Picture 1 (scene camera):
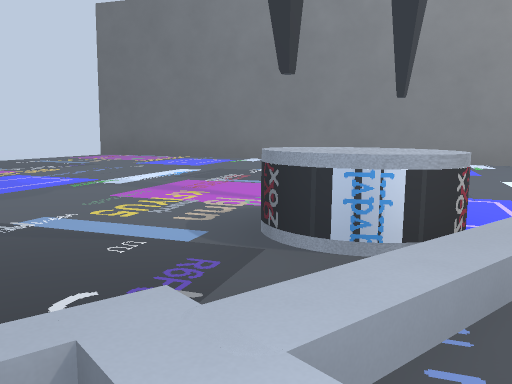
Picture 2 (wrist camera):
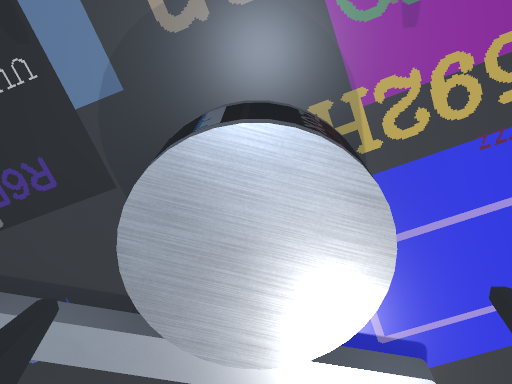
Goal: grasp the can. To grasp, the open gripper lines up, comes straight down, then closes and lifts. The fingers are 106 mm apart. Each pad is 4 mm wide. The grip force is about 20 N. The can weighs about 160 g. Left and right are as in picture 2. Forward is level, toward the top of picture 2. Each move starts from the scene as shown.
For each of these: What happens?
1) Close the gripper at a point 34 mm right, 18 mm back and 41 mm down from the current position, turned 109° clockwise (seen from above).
It slips out as the fingers close.
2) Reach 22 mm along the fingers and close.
The fingers miss it, and close on air.
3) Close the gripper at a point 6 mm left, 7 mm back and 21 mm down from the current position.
The fingers miss it, and close on air.
